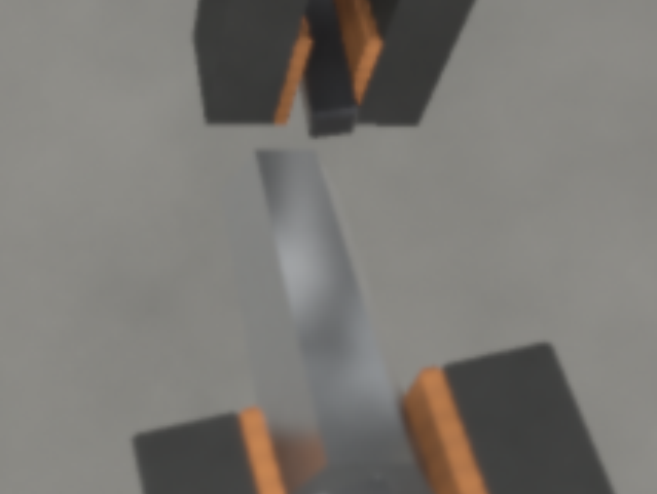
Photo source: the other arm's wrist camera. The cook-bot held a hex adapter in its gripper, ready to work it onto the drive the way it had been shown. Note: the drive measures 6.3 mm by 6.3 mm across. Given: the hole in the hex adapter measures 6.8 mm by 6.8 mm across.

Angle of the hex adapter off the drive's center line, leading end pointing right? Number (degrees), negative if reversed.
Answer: -4

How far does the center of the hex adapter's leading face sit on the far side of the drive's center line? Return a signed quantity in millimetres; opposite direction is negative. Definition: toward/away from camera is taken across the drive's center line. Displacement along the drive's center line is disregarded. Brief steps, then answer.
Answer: Leading end at [278, 190], drive at [334, 126]
Gap along the axis ≈ 10.2 mm
Pushed straight on, it lands at [266, 122]
Its miss has a component of 18.0 px towards the camera
Scale that way ≈ 3.81 px/mm
Offset = 18.0 / 3.81 = 4.7 mm
Final answer: -4.7

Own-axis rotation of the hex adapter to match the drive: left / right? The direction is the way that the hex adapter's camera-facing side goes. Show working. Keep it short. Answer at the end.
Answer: Across its leading end, its midline runs from [232, 210] to [326, 169]
Matched to the drive, that would run from [228, 196] to [329, 183]
So it's rolled about 21° left
Final answer: right

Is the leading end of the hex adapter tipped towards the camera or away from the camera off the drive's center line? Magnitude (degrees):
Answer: away, 24 degrees

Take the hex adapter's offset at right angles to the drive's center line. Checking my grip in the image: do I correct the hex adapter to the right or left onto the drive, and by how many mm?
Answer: Right, 8.5 mm

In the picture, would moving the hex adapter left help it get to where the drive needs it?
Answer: No

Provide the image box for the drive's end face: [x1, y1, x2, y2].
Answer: [313, 113, 356, 139]

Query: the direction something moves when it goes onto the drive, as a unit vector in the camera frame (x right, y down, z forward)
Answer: [-0.08, -0.90, 0.43]

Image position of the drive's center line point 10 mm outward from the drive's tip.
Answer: [348, 192]

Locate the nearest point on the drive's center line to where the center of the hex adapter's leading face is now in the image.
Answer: [348, 193]
